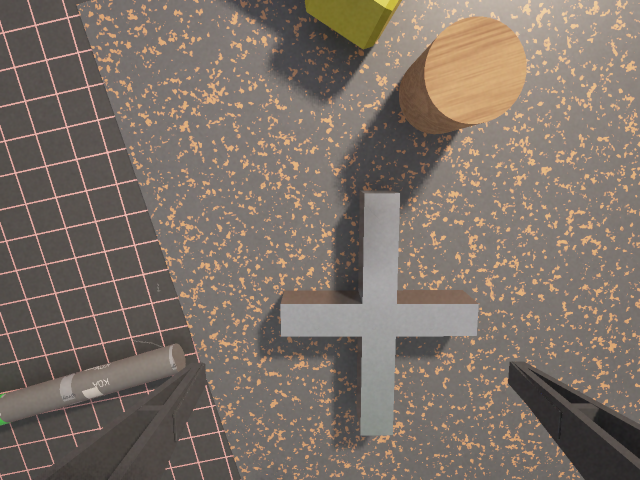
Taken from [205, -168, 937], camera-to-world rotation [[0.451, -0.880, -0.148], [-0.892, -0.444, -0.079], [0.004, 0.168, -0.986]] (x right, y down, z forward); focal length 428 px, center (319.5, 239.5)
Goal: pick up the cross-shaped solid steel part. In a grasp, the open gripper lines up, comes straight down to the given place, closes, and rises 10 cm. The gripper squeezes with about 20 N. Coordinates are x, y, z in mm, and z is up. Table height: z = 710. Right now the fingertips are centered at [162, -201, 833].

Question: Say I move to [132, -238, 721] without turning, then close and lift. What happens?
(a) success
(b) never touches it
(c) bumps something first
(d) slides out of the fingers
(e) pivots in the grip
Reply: a

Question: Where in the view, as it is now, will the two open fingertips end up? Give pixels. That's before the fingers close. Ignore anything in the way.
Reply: [301, 349] and [448, 349]

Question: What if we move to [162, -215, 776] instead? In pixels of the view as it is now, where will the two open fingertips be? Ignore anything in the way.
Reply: [275, 319] and [475, 318]

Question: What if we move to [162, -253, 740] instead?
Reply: [353, 327] and [516, 326]

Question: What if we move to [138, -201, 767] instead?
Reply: [224, 346] and [411, 345]
